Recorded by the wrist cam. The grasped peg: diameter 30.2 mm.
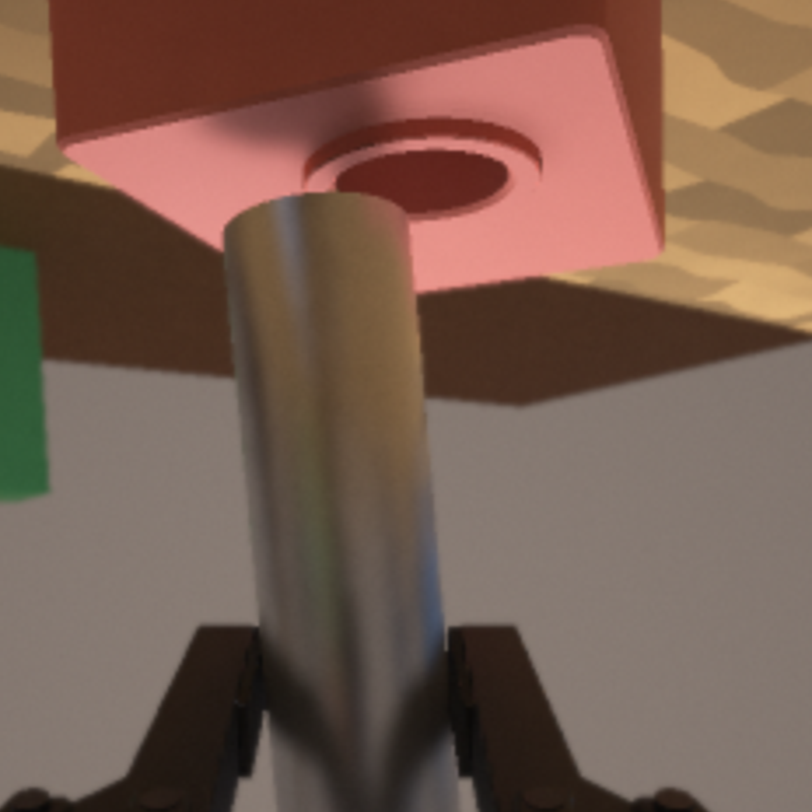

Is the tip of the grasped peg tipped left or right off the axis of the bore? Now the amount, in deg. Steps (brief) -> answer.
Tip at (315, 232)
50 mm back along its center line: (344, 543)
If it were straight, that would be at (328, 545)
The difference has a component of 16.5 px right
At about 6.09 px/mm, that's 16.5 / 6.09 = 2.7 mm
Its tail end leans asin(2.7 / 50) = 3° that way, so its tip points left
So: Left, 3 degrees

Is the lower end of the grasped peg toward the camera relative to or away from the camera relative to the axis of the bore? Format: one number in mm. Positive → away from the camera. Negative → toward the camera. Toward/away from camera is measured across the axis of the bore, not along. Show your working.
Tip at (315, 232), bore at (421, 188)
Gap along the axis ≈ 12.1 mm
Pushed straight in, it lands at (312, 154)
Its miss has a component of 39.2 px toward the camera
Scale that way ≈ 2.36 px/mm
Offset = 39.2 / 2.36 = 16.6 mm
So: -16.6

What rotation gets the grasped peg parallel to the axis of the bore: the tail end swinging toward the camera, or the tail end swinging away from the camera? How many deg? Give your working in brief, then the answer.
If it were straight, the grasped peg would be seen about 72° from end-on
It's seen about 69° from end-on
Its tail end leans 72 - 69 = 3° toward the camera, so its tip points away from the camera
So: Away, 3 degrees

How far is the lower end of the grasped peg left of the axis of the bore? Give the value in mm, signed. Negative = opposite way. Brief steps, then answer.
Tip at (315, 232), bore at (421, 188)
Gap along the axis ≈ 12.1 mm
Pushed straight in, it lands at (312, 154)
Its miss has a component of 107.7 px left
Scale that way ≈ 5.96 px/mm
Offset = 107.7 / 5.96 = 18.1 mm
So: +18.1
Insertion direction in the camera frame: [-0.04, -1.00, -0.09]
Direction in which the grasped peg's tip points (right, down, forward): [-0.09, -1.00, -0.04]
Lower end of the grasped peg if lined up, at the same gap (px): (424, 259)
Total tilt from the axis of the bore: 4 degrees
